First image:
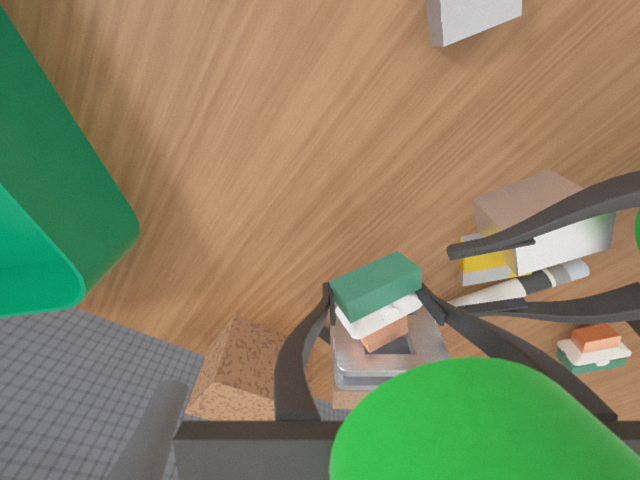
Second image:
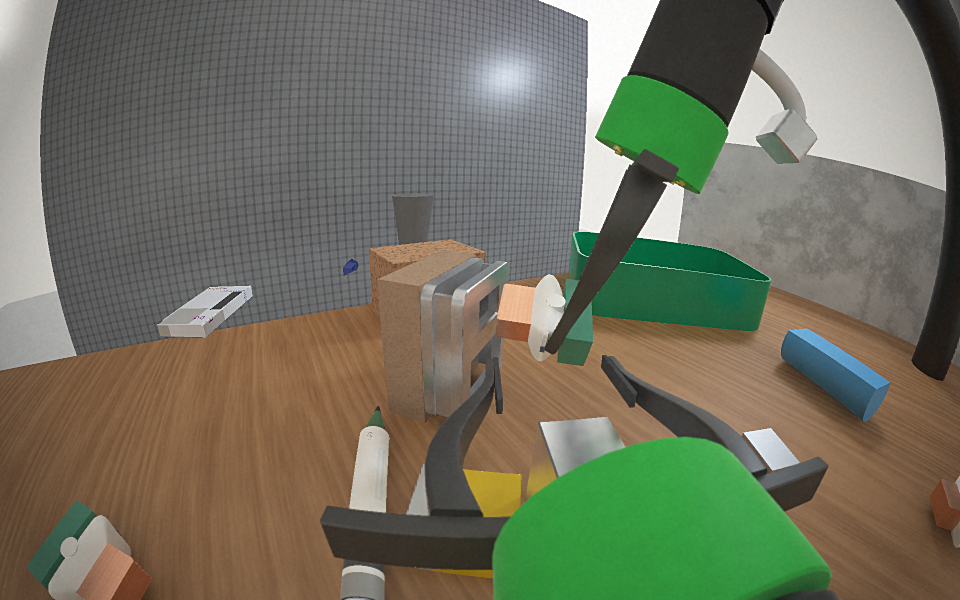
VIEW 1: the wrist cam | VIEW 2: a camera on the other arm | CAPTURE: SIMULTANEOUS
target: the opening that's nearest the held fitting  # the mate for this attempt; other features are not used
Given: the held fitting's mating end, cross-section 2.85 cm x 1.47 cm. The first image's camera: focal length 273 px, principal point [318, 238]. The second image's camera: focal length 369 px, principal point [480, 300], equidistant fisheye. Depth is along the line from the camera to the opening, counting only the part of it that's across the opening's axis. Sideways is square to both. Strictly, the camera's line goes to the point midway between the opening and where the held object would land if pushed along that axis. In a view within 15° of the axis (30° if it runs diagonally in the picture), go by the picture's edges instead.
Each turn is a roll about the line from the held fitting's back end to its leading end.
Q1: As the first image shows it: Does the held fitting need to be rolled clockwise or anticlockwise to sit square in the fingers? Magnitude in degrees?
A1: 23° clockwise
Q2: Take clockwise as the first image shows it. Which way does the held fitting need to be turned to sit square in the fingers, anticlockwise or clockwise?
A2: Clockwise
